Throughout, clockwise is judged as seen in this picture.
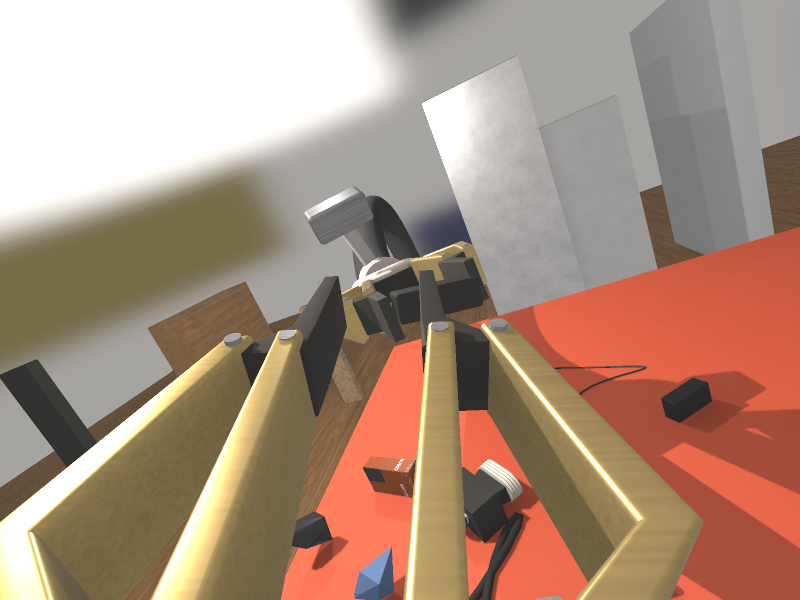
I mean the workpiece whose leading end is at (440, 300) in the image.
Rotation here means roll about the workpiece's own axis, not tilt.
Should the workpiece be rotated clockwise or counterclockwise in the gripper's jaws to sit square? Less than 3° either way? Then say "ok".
Counterclockwise
